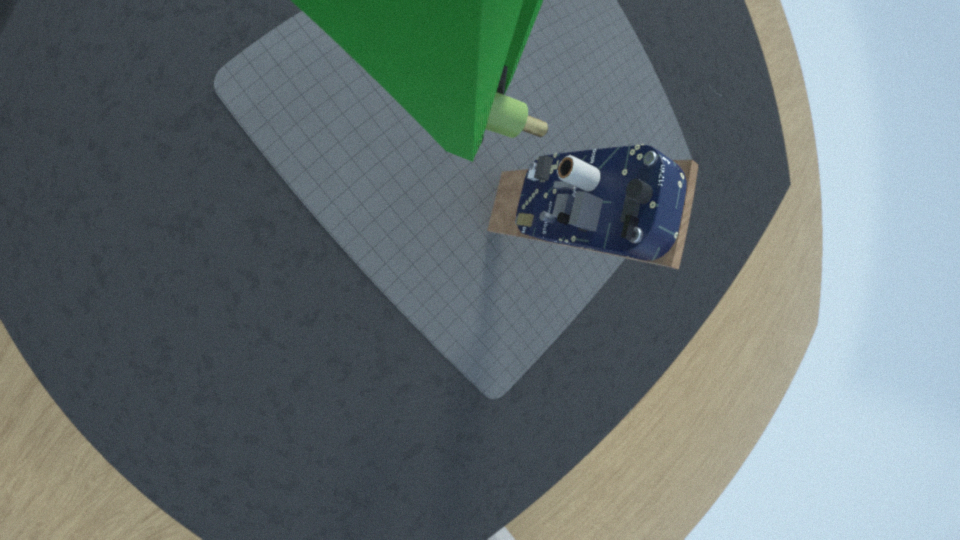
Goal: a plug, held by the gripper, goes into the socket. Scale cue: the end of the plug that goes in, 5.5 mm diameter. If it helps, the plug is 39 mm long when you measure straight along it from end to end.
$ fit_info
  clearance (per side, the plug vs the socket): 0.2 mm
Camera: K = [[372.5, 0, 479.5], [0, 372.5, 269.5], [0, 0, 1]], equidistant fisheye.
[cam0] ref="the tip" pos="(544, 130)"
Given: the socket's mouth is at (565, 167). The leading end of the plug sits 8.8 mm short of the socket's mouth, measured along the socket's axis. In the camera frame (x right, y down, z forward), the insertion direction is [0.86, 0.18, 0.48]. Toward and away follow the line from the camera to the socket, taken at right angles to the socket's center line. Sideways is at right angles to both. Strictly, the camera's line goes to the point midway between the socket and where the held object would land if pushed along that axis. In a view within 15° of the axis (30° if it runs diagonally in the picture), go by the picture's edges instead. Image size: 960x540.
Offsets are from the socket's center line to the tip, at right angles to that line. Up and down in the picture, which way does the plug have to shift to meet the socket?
Down

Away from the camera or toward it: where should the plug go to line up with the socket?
Toward it

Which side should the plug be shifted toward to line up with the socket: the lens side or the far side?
the lens side

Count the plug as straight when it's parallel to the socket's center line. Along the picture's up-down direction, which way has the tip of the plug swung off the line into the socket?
Upward

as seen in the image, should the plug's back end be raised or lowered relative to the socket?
it should be raised.

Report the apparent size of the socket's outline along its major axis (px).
18 px

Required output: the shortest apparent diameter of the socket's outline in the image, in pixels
11 px

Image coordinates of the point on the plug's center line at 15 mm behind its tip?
(506, 116)

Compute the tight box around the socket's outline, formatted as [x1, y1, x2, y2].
[559, 159, 571, 175]

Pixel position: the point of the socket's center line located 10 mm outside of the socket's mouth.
(542, 157)

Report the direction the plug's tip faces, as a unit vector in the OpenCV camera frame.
[0.87, 0.11, 0.48]

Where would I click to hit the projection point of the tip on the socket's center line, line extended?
(545, 158)

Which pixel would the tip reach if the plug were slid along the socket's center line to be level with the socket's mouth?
(564, 140)

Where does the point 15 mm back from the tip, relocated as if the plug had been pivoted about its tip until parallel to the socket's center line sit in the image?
(506, 113)
